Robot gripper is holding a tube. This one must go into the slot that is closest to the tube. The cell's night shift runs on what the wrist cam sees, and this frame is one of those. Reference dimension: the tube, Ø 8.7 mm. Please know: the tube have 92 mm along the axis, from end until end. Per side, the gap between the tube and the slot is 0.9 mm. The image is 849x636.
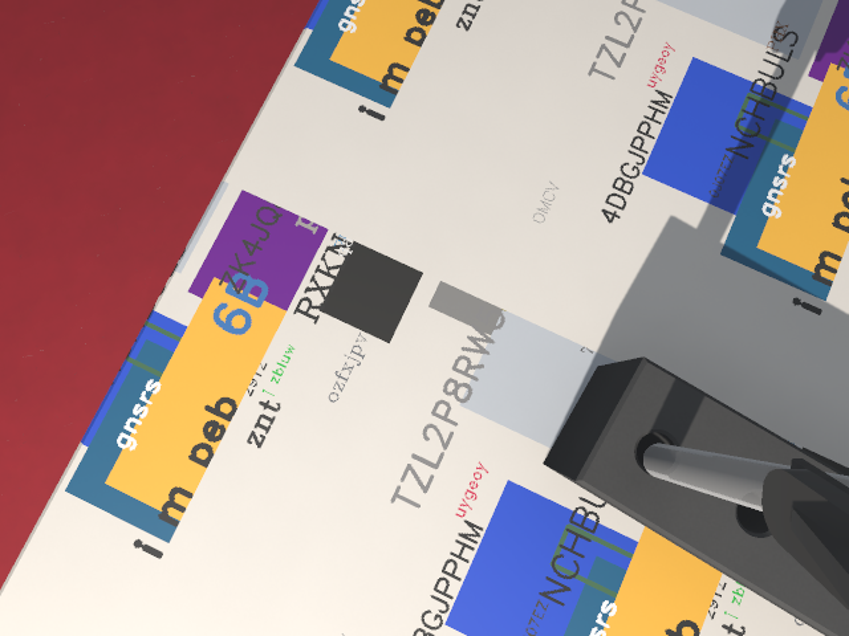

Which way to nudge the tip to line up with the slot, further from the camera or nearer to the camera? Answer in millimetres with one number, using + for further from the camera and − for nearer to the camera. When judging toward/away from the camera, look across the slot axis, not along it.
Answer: 0.3
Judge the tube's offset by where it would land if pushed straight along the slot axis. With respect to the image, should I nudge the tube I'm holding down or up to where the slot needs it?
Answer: up
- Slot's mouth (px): (657, 452)
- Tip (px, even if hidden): (658, 460)
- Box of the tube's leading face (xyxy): [643, 444, 673, 475]
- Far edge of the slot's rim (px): (677, 457)
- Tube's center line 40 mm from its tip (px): (741, 480)
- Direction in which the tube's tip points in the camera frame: [-0.01, 0.14, 0.99]
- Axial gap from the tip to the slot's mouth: 2.0 mm
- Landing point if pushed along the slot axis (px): (655, 459)
